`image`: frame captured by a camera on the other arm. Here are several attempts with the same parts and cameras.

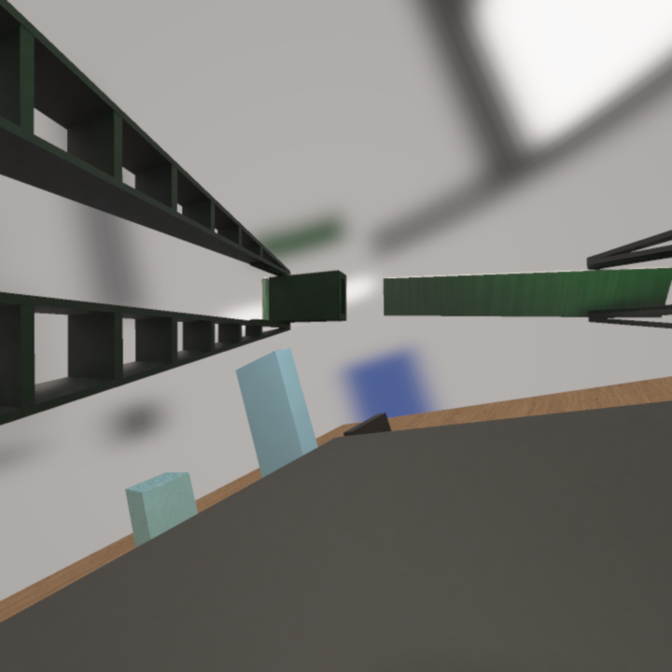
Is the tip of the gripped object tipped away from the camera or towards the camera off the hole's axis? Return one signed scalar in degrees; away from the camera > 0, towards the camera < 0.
-2
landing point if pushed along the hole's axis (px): [341, 299]
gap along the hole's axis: 20.0 mm

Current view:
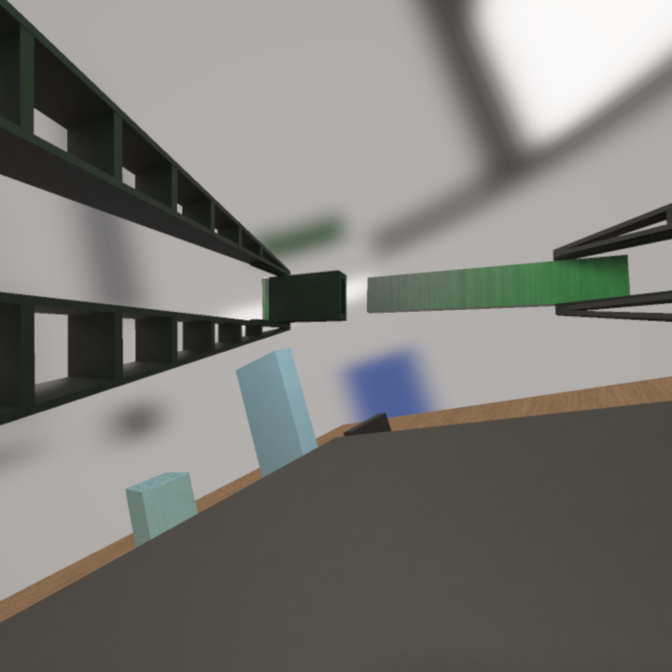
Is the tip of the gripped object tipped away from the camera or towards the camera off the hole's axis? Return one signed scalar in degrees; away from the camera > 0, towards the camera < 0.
0
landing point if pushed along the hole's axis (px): [345, 297]
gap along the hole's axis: 11.3 mm

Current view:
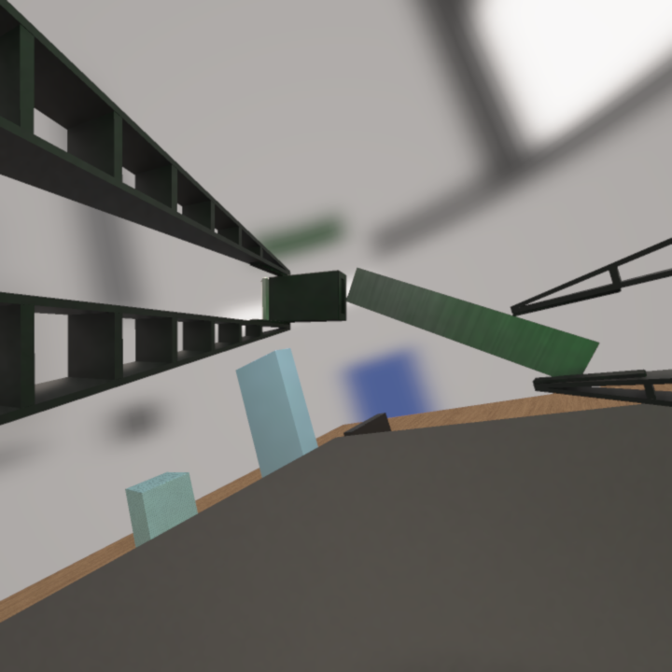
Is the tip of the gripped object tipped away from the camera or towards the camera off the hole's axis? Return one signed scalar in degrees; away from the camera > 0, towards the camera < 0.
5
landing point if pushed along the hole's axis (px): [342, 285]
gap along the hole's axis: 5.0 mm

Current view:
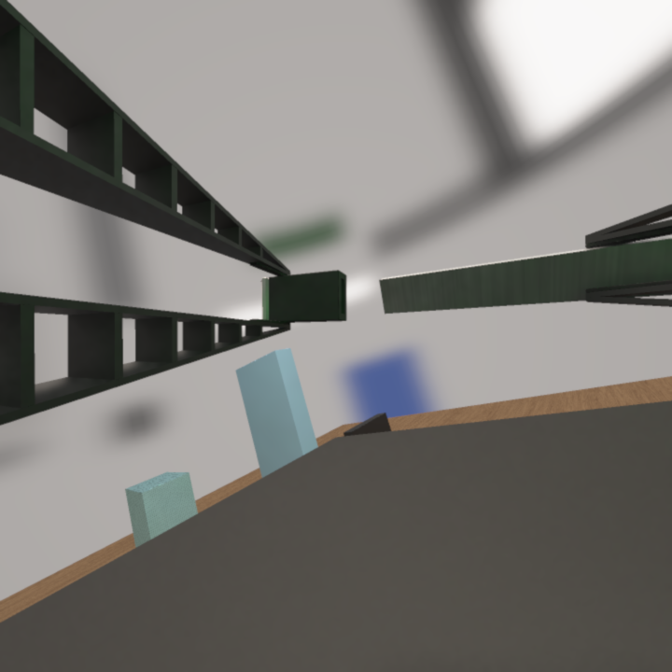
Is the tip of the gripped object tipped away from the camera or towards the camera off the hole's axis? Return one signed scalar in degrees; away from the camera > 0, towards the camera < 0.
12
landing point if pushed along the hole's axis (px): [347, 298]
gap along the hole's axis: 17.8 mm

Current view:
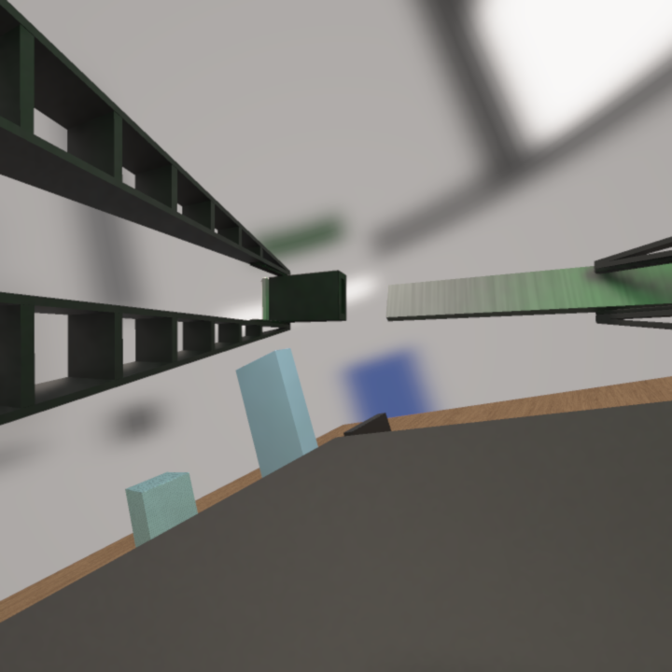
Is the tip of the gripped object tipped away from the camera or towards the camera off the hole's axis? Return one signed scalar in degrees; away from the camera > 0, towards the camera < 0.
1
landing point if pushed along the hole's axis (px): [342, 305]
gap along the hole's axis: 21.2 mm

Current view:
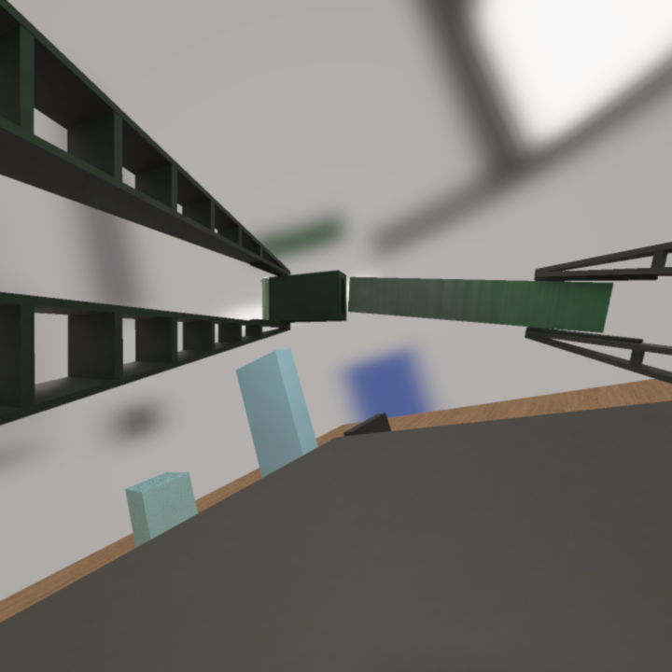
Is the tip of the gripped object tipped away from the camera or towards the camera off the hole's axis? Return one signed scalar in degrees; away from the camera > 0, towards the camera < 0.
6
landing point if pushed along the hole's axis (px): [344, 294]
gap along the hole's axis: 3.1 mm
